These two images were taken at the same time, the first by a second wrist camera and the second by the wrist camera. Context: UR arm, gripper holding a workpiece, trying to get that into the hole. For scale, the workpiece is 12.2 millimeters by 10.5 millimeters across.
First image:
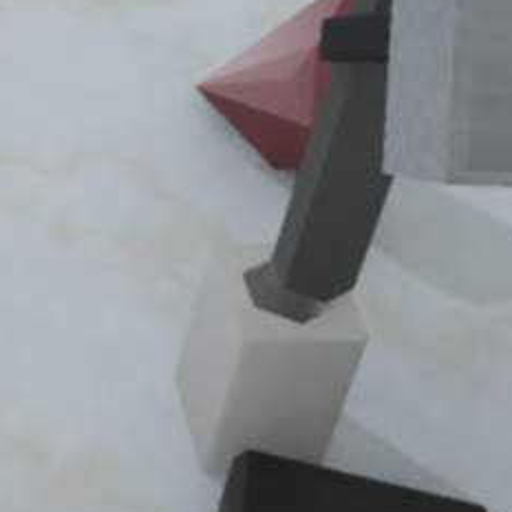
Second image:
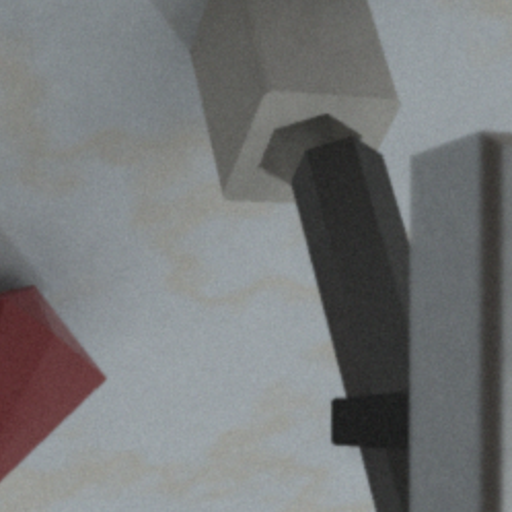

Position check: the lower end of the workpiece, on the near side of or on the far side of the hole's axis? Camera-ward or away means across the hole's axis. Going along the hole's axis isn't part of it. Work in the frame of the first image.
Near side
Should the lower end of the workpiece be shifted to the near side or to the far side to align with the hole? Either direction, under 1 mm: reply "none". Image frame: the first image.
Far side
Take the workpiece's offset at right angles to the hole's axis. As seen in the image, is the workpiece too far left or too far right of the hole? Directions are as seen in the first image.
Too far right
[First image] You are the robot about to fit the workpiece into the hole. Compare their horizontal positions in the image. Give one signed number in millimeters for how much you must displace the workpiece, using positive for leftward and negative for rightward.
+2.5 mm
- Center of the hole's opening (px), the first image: [288, 289]
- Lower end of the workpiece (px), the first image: [312, 273]
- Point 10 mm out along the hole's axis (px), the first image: [306, 236]
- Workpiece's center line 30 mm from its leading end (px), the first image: [372, 96]
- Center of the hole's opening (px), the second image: [309, 151]
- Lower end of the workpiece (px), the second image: [336, 168]
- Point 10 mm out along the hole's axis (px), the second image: [325, 210]
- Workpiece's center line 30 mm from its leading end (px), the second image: [390, 362]
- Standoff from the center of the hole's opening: 7.8 mm
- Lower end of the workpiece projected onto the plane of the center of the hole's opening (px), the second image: [323, 122]
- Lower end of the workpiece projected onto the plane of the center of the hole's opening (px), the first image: [298, 315]
